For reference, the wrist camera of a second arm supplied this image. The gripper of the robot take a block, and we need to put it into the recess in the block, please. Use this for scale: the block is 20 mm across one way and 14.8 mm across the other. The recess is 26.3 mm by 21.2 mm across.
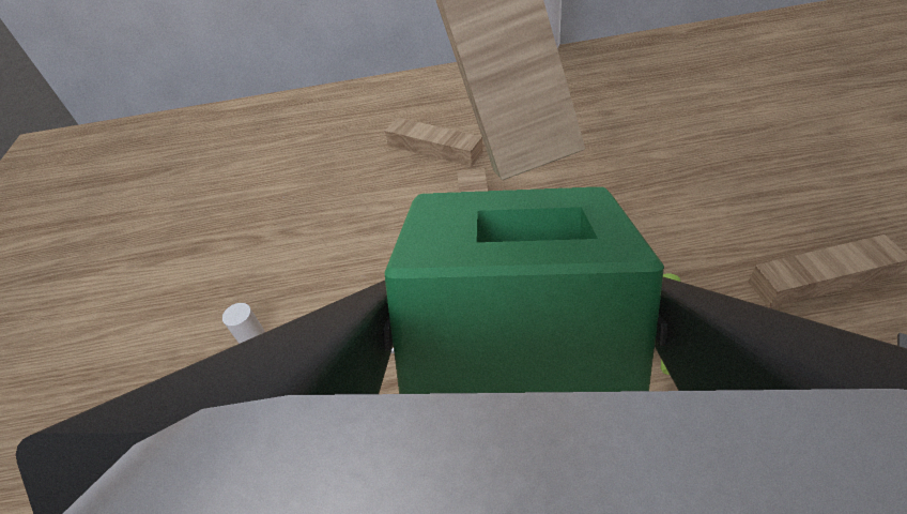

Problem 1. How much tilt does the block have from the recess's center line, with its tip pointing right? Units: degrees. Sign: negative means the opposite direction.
17
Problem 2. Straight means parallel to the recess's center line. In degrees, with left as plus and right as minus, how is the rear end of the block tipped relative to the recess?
+17°
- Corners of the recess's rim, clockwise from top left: x=477, y=210, x=581, y=207, x=598, y=238, x=476, y=242
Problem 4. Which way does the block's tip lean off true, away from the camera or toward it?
Toward
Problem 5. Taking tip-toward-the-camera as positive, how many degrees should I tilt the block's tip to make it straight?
-4 degrees
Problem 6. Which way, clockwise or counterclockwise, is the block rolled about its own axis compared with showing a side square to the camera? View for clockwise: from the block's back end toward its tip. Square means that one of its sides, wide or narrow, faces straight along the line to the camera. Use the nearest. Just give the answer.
Counterclockwise
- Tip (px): x=537, y=161
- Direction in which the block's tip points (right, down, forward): [0.34, 0.90, 0.29]
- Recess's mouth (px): x=532, y=223
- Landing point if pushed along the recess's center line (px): x=536, y=212
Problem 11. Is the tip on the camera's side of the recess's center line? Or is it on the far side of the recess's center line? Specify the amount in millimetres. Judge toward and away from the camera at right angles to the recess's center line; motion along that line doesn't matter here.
Far side, 7.5 mm
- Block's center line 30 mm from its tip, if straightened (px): x=538, y=24
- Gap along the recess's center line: 12.9 mm
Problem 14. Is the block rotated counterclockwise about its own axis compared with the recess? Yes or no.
Yes
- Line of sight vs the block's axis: 80 degrees
